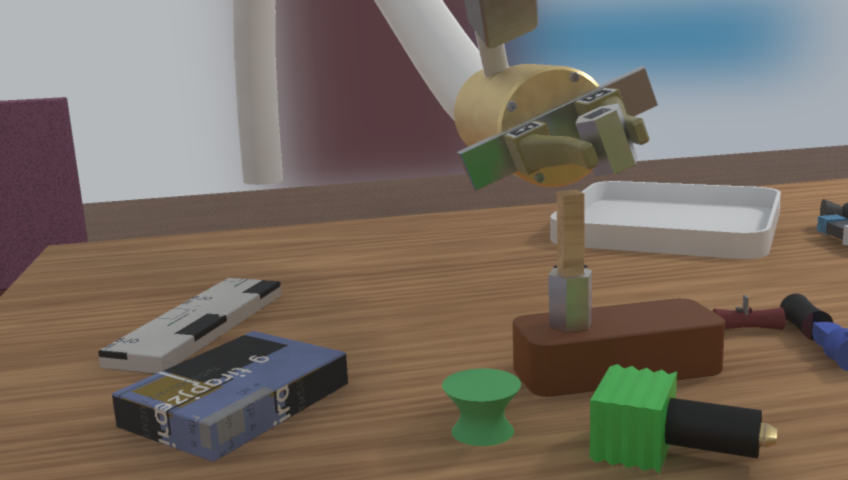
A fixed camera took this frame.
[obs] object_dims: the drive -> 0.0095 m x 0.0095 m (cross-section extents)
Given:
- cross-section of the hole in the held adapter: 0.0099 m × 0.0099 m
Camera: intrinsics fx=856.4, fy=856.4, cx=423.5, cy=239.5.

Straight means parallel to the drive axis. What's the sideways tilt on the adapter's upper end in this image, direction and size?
Left, 19.6°

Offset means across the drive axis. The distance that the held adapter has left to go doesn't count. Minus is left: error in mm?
19.2 mm

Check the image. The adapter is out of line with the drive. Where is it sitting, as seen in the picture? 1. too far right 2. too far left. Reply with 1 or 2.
1

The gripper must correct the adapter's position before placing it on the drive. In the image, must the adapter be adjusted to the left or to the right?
To the left

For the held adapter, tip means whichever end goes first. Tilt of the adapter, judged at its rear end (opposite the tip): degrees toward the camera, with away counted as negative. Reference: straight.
6.9°

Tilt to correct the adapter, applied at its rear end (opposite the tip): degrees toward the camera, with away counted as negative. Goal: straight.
-6.9°

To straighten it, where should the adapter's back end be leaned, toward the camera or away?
It should be leaned away from the camera.
